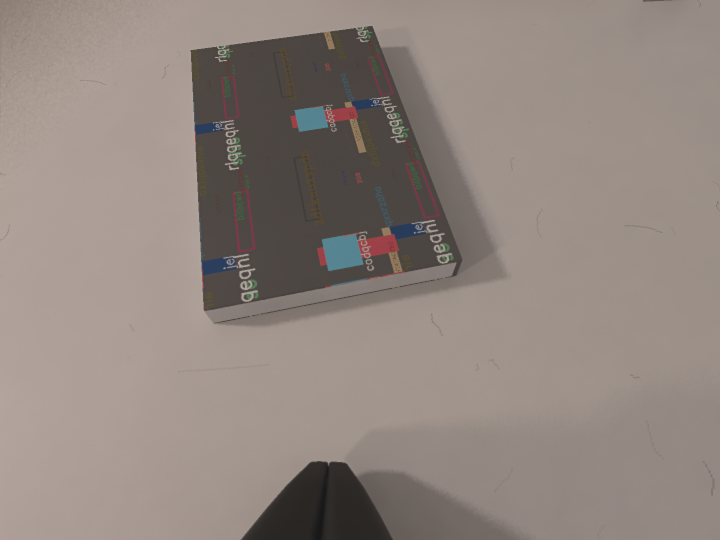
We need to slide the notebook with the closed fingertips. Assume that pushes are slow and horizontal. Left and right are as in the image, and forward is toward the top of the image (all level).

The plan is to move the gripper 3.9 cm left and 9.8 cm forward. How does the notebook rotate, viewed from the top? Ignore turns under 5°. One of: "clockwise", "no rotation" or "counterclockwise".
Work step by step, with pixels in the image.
The push goes from [328, 467] to [242, 204].
In the image, it goes mostly up.
The center of mass is at [306, 149].
The push's line passes left of the center of mass.
Pushing up, left of the center of mass, turns it clockwise.
Answer: clockwise
